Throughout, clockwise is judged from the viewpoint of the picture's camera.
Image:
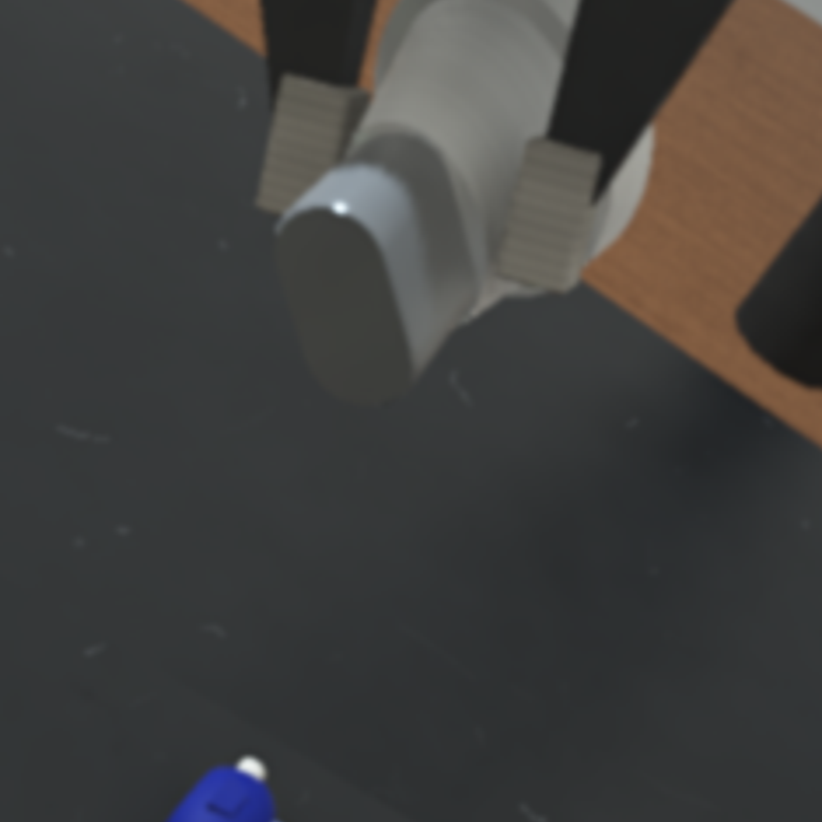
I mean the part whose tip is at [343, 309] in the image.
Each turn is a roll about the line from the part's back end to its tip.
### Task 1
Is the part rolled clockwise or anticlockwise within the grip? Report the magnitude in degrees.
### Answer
24° anticlockwise

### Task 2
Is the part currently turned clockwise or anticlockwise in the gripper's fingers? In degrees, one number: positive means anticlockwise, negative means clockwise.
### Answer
24

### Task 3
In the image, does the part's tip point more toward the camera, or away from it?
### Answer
Toward
